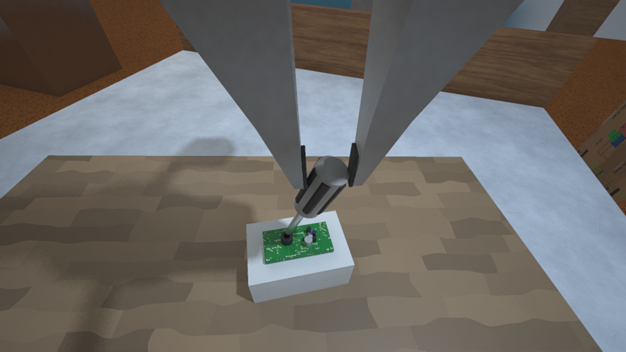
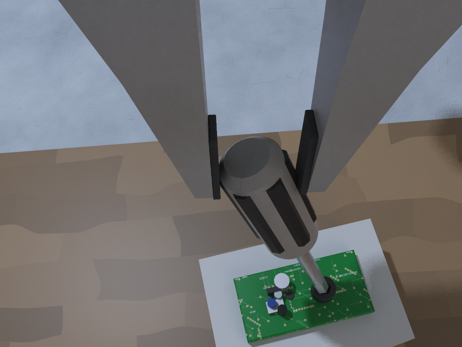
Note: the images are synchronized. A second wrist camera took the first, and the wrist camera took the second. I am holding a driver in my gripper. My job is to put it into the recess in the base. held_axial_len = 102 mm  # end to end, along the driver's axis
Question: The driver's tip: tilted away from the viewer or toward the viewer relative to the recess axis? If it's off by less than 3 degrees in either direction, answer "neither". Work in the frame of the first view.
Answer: away

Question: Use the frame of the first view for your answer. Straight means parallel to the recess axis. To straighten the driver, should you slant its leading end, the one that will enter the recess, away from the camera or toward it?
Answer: toward

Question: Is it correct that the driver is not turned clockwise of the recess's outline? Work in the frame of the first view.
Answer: No

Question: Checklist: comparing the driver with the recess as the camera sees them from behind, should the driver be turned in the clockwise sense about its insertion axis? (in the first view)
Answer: No

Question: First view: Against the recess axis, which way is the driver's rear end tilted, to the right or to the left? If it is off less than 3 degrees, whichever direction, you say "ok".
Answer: right

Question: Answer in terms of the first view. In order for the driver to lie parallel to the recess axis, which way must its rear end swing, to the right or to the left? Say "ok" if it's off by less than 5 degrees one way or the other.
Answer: left
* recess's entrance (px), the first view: (286, 235)
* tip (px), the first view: (288, 231)
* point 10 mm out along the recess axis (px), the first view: (286, 229)
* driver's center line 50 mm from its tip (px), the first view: (306, 207)
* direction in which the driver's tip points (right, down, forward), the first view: [-0.34, 0.53, 0.78]
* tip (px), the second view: (322, 287)
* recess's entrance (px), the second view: (324, 287)
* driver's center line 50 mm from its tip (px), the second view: (293, 237)
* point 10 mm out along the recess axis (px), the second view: (326, 283)
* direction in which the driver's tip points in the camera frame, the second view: [0.36, 0.55, 0.75]
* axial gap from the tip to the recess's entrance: 4.8 mm
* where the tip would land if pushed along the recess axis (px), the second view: (321, 289)
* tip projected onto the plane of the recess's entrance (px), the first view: (288, 234)
